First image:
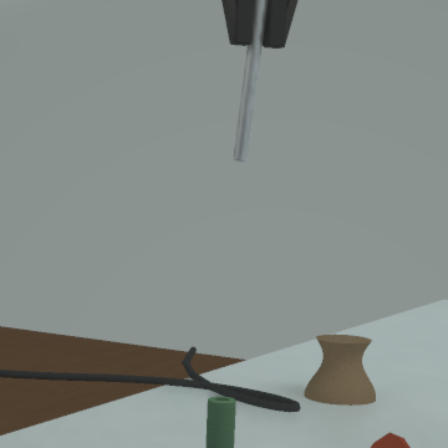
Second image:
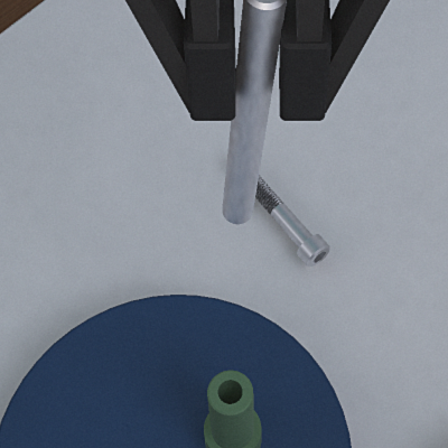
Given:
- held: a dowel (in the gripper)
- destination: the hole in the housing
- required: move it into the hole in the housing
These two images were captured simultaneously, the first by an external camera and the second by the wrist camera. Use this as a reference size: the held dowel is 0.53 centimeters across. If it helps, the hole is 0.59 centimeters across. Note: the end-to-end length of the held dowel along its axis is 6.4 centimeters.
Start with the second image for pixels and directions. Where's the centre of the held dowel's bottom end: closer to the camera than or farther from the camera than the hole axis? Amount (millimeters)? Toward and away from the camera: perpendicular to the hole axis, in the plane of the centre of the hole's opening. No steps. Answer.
closer, 0.3 mm

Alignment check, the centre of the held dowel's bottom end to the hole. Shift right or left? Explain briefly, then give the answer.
Tip at (237, 211), hole at (230, 391)
Gap along the axis ≈ 89.6 mm
Pushed straight in, it lands at (243, 392)
Its miss has a component of 12.8 px right
Scale that way ≈ 4.19 px/mm
Offset = 12.8 / 4.19 = 3.1 mm
So: left

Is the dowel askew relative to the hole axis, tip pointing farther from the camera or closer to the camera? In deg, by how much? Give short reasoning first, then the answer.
If it were straight, the dowel would be seen about 29° from end-on
It's seen about 25° from end-on
Its tail end leans 29 - 25 = 4° closer to the camera, so its tip points farther from the camera
So: farther, 4°

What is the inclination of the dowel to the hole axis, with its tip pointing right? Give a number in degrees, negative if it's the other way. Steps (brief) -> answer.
Tip at (237, 211)
50 mm back along its center line: (258, 51)
If it were straight, that would be at (231, 30)
The difference has a component of 25.2 px right
At about 7.58 px/mm, that's 25.2 / 7.58 = 3.3 mm
Its tail end leans asin(3.3 / 50) = 4° that way, so its tip points left
So: -4

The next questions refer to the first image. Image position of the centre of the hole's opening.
(221, 399)

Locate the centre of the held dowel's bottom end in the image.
(240, 161)

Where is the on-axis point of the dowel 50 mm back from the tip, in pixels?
(258, 17)

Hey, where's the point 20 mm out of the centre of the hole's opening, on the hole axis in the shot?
(224, 348)

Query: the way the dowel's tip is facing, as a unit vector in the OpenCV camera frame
[-0.14, 0.95, 0.29]

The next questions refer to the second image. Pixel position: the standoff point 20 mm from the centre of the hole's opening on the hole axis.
(228, 361)

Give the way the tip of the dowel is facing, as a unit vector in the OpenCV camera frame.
[-0.07, 0.51, 0.85]

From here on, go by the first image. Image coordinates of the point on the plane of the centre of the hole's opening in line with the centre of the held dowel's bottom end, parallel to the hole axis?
(229, 399)
